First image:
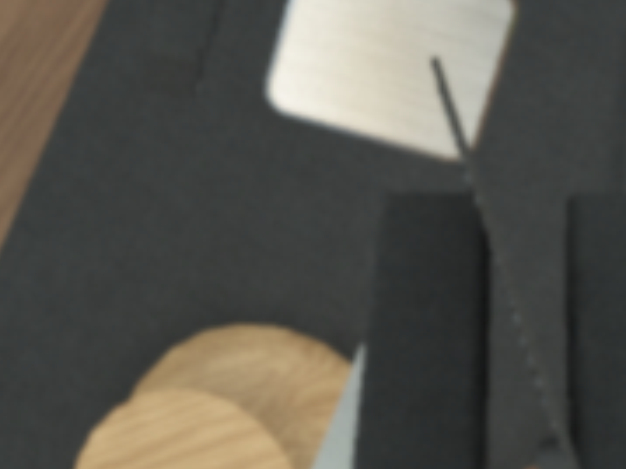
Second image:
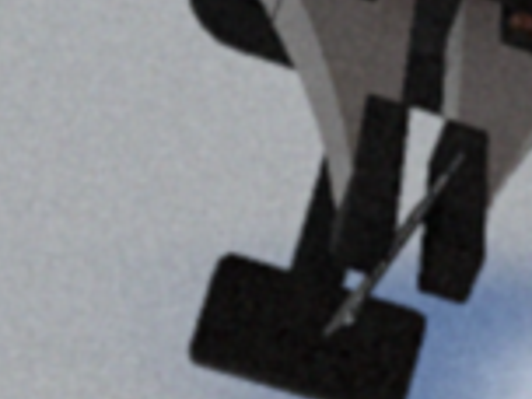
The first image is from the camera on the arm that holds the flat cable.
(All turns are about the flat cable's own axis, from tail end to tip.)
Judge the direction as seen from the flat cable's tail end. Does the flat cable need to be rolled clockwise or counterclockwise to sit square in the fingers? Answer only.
Clockwise
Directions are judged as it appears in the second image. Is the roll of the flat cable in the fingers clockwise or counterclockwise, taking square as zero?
Clockwise
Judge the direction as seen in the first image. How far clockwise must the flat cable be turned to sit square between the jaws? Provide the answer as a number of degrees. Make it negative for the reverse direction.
19
